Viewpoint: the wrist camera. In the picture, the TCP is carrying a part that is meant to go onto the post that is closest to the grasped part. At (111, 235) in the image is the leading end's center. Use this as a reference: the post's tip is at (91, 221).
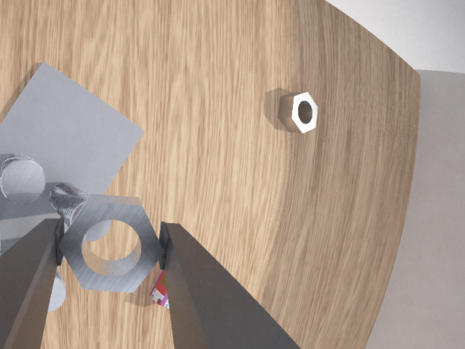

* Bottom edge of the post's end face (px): (91, 240)
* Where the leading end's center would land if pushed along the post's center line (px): (97, 223)
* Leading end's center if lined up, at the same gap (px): (104, 233)

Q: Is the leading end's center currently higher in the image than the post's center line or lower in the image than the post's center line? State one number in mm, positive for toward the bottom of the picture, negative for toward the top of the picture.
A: 1.3

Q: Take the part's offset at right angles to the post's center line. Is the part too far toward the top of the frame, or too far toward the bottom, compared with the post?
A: Too far toward the bottom

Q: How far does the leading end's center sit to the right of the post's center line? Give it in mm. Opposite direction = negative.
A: 3.6

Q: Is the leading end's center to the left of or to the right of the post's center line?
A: Right

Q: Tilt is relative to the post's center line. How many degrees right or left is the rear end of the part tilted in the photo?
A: 19° left.

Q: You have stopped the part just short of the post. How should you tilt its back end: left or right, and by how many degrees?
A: Right, 19°
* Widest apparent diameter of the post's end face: 41 px
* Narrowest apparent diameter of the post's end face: 38 px
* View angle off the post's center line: 20°
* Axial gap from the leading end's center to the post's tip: 24.2 mm
